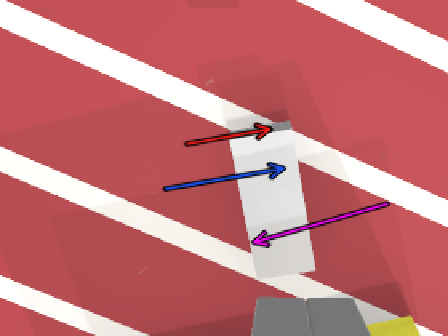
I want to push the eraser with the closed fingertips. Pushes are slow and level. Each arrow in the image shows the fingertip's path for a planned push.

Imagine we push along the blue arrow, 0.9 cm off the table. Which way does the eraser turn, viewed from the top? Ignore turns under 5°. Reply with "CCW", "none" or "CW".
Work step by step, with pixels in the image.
The push goes from [165, 188] to [283, 168].
In the image, it goes mostly right.
The center of mass is at [273, 201].
The push's line passes above the center of mass.
Pushing right, above the center of mass, turns it clockwise.
Answer: CW
